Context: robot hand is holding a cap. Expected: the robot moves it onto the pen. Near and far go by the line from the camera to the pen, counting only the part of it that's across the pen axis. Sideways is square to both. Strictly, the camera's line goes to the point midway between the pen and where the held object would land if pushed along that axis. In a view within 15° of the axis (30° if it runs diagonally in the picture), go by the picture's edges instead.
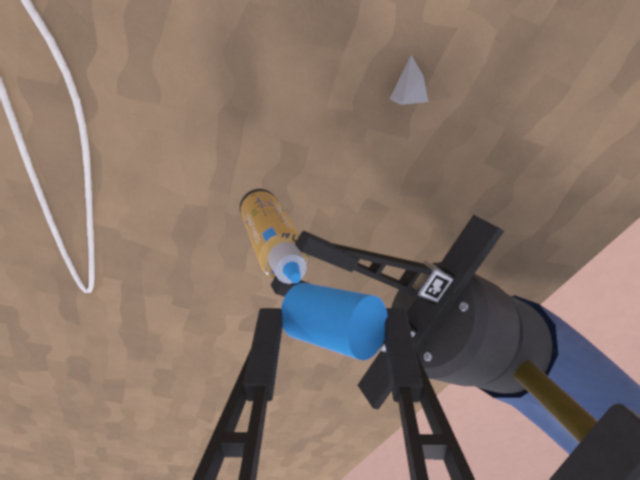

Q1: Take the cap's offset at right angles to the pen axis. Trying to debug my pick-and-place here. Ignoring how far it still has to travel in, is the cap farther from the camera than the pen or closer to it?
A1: Farther

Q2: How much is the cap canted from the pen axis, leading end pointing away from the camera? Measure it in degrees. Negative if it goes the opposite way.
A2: 3.3

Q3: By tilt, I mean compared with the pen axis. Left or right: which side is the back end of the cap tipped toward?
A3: Right
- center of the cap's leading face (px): [300, 310]
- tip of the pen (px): [295, 278]
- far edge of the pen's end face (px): [297, 282]
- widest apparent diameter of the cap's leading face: 56 px
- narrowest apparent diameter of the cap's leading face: 39 px
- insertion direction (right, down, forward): [-0.30, -0.39, 0.87]
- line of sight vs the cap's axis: 44.8 deg
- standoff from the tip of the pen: 17.6 mm
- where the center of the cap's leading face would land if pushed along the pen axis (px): [289, 286]
